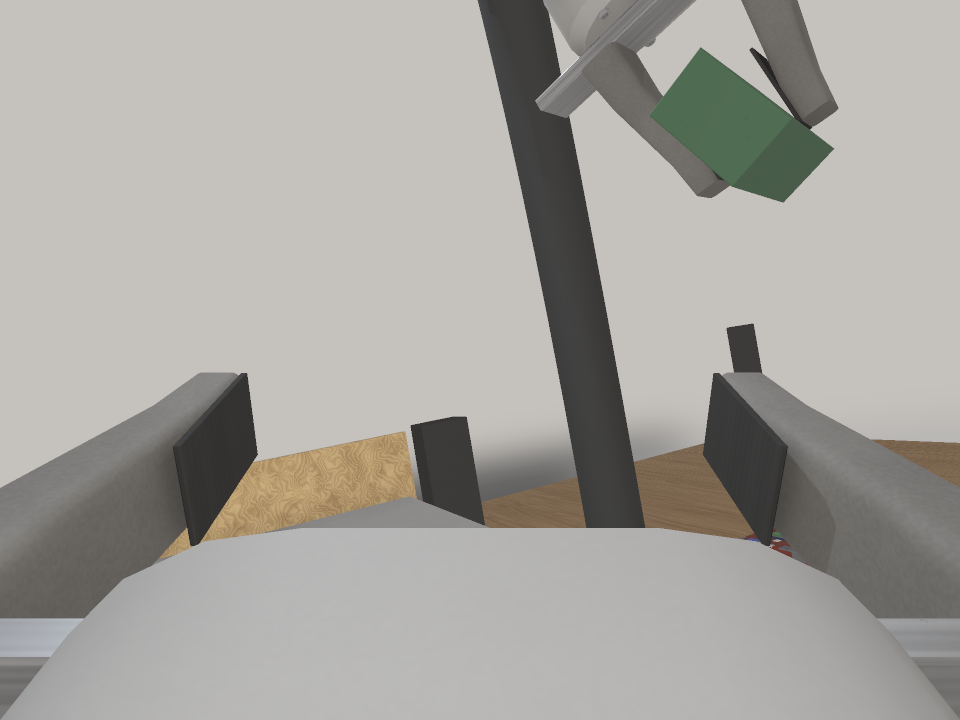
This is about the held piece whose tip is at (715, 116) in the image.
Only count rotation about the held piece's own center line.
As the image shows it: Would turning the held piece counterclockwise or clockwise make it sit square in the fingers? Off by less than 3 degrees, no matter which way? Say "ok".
Clockwise

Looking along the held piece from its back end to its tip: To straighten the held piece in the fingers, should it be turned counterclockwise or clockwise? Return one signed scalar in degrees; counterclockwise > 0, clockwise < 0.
16

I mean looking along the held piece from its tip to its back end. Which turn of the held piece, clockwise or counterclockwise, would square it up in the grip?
Clockwise

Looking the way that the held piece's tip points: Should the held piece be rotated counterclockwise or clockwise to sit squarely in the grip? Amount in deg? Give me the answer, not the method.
Counterclockwise, 16 degrees
